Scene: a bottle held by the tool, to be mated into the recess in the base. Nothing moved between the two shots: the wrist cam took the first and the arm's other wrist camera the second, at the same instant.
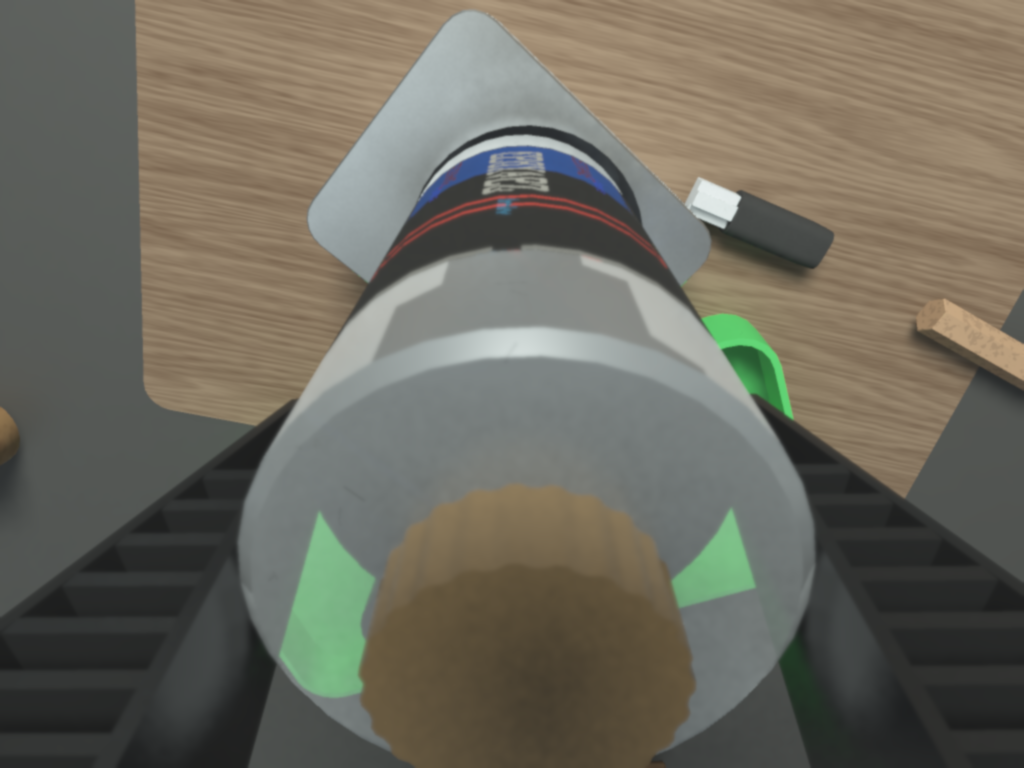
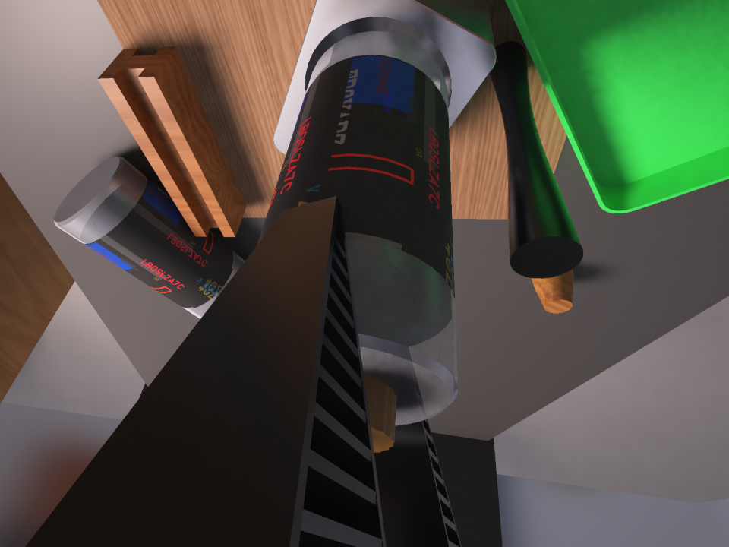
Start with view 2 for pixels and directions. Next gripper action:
It's lined up and straight, so guide it straight in.
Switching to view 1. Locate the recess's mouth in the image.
[526, 248]
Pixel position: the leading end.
[521, 251]
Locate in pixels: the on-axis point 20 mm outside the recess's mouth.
[527, 269]
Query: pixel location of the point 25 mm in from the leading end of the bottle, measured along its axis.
[521, 278]
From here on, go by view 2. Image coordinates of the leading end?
[377, 101]
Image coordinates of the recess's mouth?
[377, 95]
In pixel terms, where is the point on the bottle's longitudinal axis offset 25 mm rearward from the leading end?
[373, 133]
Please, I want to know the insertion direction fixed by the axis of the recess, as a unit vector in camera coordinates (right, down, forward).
[0.10, -0.81, 0.58]
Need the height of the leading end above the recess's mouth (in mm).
2.7 mm
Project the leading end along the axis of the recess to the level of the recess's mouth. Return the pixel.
[378, 98]
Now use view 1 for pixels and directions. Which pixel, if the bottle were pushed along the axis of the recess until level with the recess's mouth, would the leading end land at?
[521, 248]
